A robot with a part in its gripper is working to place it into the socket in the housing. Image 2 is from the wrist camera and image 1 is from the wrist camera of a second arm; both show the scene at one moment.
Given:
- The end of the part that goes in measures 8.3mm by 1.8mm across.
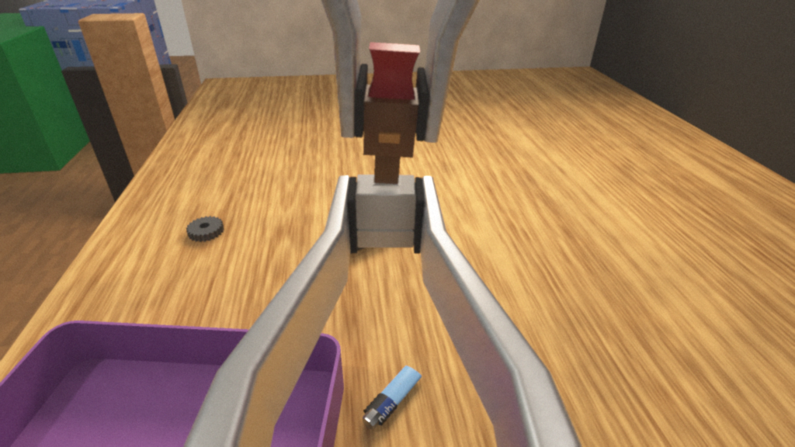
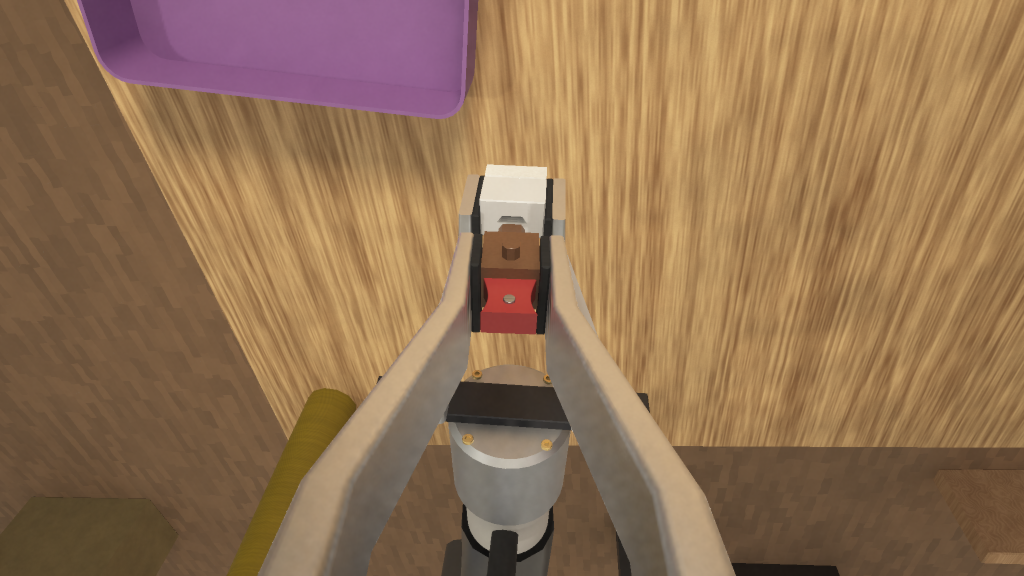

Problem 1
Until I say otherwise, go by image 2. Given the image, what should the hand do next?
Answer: Swing the part's tail end 2.7 degrees left, pivoting on its tip. Move the part 1 mm to the near side. Then push it straight in.
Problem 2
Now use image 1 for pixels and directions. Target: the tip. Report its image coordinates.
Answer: (386,182)
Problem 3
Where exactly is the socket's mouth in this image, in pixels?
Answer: (385,184)
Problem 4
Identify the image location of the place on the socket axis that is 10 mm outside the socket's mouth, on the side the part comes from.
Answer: (386,158)
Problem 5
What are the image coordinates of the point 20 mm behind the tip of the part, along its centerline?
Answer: (389,127)
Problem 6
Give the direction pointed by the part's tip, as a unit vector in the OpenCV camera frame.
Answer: [-0.06, 0.80, 0.59]
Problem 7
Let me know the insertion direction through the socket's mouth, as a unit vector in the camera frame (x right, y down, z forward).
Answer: [-0.01, 0.80, 0.60]
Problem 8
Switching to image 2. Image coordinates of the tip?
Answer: (511,226)
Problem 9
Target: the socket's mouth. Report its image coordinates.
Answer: (512,219)
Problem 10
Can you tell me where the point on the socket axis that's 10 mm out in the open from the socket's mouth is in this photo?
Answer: (509,237)
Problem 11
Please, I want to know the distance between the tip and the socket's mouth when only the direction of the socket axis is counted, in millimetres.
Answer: 2
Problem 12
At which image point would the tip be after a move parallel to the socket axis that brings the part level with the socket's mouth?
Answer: (512,223)
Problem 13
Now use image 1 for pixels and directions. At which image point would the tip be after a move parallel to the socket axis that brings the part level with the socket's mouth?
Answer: (386,186)
